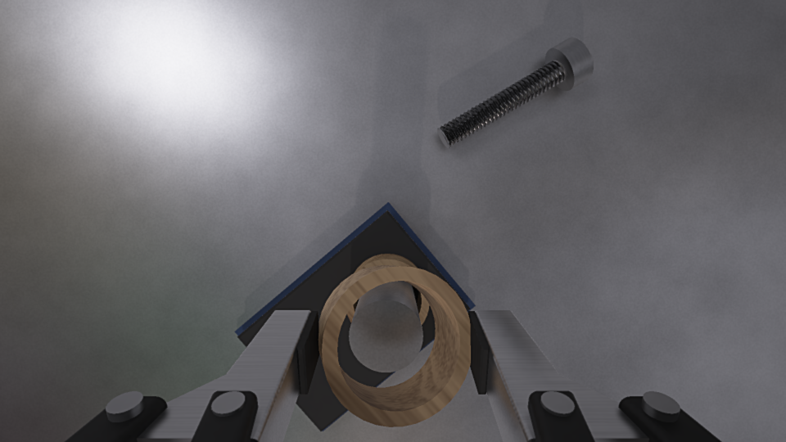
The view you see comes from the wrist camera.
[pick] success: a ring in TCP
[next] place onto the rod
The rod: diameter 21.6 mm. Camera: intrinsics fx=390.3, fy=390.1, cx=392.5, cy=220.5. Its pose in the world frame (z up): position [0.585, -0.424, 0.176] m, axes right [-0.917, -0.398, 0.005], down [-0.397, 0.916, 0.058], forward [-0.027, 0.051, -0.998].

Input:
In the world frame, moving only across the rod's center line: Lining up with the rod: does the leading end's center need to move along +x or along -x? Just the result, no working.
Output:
-x
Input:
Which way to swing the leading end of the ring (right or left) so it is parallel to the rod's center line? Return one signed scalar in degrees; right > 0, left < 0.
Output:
14
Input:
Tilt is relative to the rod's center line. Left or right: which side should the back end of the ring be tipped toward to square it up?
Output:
Left
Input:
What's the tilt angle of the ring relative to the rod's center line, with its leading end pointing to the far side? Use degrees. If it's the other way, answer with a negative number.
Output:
9
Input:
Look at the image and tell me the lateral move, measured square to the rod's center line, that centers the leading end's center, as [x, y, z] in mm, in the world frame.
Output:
[-2.9, 6.3, 0.0]
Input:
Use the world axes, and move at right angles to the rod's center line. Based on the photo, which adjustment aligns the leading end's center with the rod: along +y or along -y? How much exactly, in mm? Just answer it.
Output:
+y, 6 mm
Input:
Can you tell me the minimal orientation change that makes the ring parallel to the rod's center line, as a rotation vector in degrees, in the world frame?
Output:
[-13, 9, 0]
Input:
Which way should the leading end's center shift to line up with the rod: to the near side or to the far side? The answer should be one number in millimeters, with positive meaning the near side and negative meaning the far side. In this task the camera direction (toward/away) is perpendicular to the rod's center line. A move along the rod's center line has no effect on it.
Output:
-7
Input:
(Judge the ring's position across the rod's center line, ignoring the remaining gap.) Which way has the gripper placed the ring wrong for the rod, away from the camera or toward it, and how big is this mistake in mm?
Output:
Toward the camera, 7 mm.
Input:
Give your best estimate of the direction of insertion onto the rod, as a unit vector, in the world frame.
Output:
[0.00, 0.00, -1.00]
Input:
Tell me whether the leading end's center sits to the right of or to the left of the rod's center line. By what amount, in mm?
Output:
0 mm
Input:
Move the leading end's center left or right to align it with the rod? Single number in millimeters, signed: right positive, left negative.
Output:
0
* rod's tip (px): (386, 336)
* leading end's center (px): (384, 331)
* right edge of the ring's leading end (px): (446, 331)
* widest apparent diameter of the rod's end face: 74 px
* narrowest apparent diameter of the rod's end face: 72 px
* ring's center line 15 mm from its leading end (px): (400, 344)
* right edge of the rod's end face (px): (423, 337)
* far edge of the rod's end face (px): (384, 372)
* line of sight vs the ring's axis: 17 deg
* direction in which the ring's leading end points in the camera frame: [-0.25, 0.09, 0.96]
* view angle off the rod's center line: 20 deg
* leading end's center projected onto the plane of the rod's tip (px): (385, 313)
